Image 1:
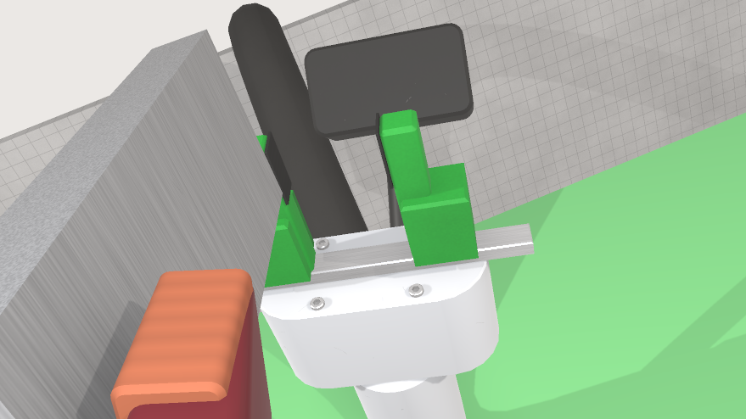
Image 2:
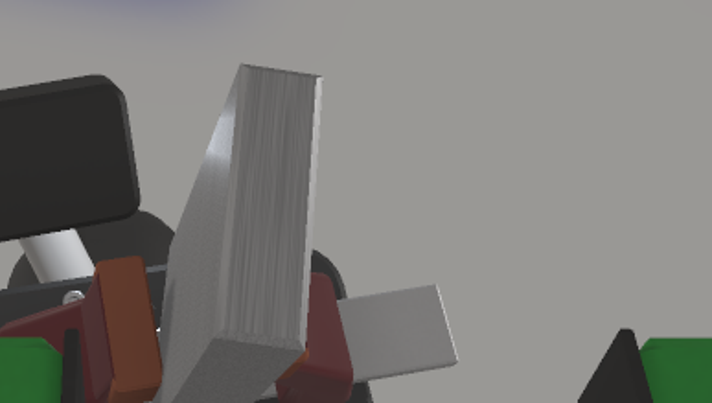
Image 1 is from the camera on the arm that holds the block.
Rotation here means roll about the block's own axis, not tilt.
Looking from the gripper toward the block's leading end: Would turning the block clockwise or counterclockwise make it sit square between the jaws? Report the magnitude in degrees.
clockwise, 17°
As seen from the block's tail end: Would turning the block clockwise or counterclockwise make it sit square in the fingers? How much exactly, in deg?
clockwise, 17°
